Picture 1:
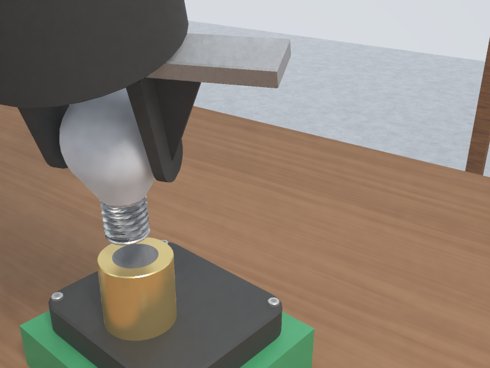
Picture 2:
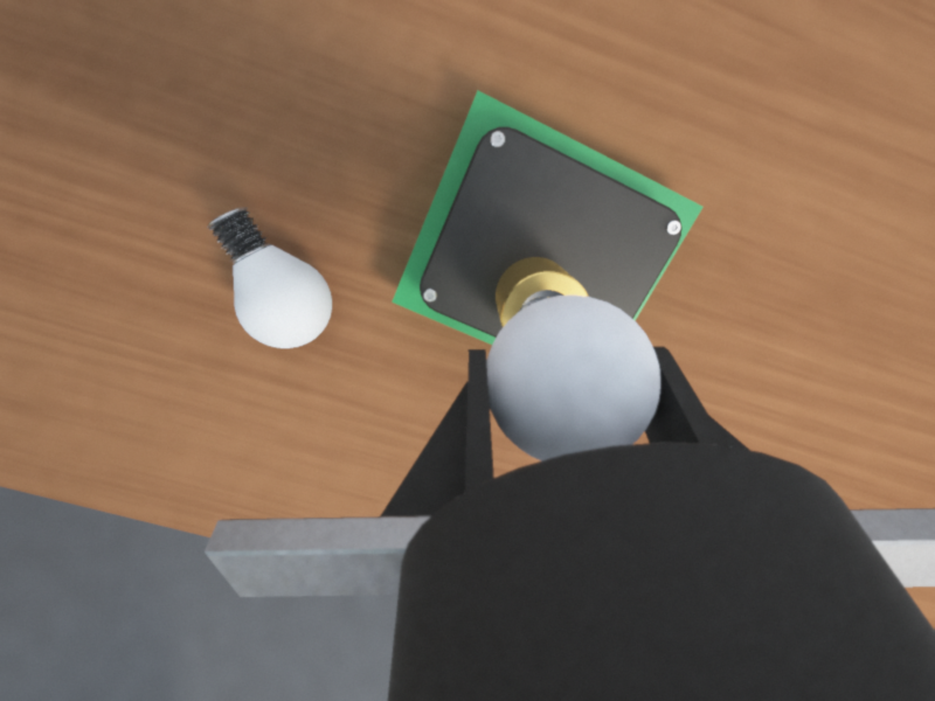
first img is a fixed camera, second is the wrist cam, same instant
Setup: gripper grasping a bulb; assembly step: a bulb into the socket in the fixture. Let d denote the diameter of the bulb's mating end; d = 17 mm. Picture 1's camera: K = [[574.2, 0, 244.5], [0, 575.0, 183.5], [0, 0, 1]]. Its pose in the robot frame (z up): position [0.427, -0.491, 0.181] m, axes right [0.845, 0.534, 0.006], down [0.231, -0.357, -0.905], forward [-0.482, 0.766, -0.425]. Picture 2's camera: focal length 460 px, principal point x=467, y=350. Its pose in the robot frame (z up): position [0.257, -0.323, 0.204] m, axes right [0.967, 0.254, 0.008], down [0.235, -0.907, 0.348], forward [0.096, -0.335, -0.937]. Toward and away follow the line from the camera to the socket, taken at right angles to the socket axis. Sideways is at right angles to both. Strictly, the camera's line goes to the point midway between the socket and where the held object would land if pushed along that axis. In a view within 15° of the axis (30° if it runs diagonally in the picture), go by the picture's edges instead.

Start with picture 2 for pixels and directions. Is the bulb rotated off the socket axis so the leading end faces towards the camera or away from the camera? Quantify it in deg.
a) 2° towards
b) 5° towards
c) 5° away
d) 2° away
a
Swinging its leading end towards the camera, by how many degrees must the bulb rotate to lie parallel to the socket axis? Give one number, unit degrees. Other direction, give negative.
-2
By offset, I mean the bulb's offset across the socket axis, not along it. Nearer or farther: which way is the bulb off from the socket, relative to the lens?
Nearer
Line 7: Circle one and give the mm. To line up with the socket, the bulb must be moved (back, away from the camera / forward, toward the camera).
Back, away from the camera, 2.1 mm
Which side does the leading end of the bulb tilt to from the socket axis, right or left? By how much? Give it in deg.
right, 1°
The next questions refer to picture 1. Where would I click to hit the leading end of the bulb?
x=127, y=234
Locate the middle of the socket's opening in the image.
x=135, y=255
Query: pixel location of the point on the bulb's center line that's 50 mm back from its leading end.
x=112, y=107
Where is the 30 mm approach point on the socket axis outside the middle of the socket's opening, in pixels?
x=129, y=183
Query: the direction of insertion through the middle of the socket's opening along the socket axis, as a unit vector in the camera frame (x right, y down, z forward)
[-0.01, 0.91, 0.43]
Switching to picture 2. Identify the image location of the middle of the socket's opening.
x=546, y=316
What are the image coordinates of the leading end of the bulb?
x=542, y=322
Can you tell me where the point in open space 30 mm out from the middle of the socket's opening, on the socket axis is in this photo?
x=566, y=349
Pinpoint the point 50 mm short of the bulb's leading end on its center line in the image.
x=580, y=405
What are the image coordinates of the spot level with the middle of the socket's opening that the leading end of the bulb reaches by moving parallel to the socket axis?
x=537, y=314
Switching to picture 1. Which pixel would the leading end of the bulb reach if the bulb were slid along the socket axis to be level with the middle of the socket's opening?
x=129, y=253
